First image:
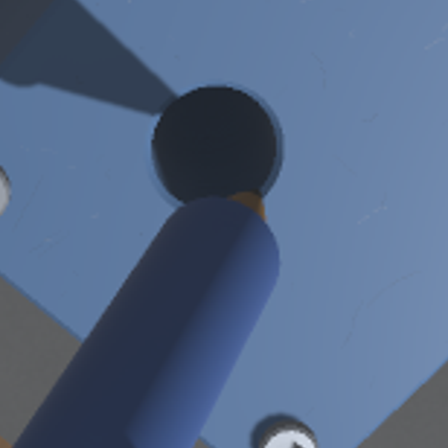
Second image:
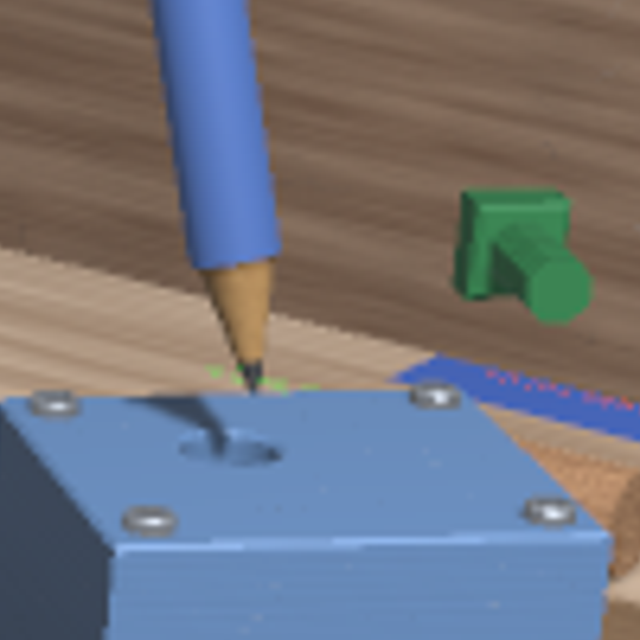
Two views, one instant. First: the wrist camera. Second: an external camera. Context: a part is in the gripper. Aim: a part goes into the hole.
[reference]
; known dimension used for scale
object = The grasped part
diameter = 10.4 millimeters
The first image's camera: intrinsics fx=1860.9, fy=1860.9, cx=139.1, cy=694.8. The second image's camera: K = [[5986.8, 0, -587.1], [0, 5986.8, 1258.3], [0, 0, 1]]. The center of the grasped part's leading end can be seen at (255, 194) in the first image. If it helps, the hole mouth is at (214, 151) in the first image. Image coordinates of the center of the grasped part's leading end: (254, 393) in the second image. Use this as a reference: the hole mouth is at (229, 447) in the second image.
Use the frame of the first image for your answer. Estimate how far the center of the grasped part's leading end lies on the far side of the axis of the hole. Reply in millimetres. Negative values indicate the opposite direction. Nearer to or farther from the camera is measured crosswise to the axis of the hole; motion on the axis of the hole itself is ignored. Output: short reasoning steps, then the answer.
The first image: leading end at (255, 194), hole at (214, 151)
The second image: leading end at (254, 393), hole at (229, 447)
Let g be the gap along the axis, d the offset away from the first image's camera, and s the offset to the right in the first image
s ≈ 3.0 mm
In the first image it looks 4.2 mm out along the axis: 0.31 g + 0.95 d - 0.03 s = 4.2
In the second image it looks 6.2 mm out along the axis: 0.95 g - 0.3 d - 0.1 s = 6.2
Solving: g = 7.5 mm, d = 2.1 mm
So: +2.1
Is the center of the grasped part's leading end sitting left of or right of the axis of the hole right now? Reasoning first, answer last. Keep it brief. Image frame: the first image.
Leading end at (255, 194), hole at (214, 151)
Gap along the axis ≈ 7.5 mm
Pushed straight in, it lands at (250, 166)
Its miss has a component of 32.9 px right
Scale that way ≈ 10.99 px/mm
Offset = 32.9 / 10.99 = 3.0 mm
So: right
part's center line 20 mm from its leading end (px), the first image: (205, 279)
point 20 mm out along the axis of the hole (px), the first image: (226, 228)
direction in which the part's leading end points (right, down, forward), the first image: [0.25, -0.55, 0.79]
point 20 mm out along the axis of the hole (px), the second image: (246, 277)
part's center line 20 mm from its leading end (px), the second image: (229, 218)
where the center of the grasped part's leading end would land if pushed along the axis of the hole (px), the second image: (248, 457)
